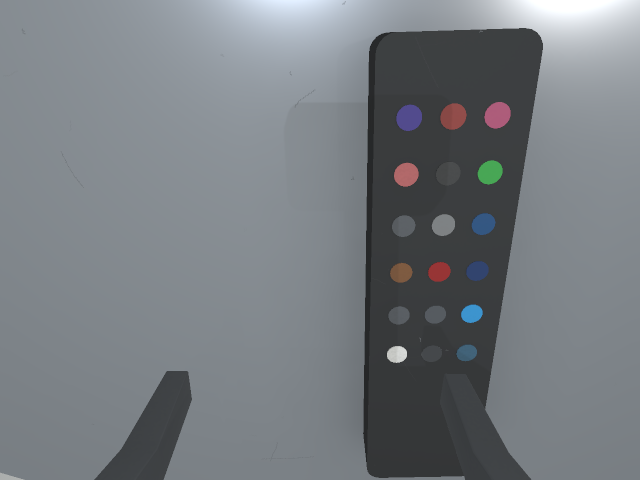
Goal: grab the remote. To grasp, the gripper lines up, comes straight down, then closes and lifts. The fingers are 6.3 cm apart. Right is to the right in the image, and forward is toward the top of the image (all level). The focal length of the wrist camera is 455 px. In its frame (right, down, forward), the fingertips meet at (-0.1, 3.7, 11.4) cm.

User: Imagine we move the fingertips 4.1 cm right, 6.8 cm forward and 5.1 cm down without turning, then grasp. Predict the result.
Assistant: It's held firmly, and lifts cleanly.

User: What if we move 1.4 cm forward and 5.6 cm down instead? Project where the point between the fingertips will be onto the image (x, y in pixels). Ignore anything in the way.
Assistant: (317, 242)

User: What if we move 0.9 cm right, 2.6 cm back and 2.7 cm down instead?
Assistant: (343, 389)

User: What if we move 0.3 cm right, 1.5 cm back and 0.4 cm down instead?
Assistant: (326, 417)

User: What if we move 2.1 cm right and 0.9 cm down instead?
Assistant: (396, 362)

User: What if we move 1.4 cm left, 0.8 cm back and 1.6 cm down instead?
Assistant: (269, 368)

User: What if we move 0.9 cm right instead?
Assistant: (353, 387)

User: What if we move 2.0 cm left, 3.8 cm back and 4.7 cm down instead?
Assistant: (264, 378)
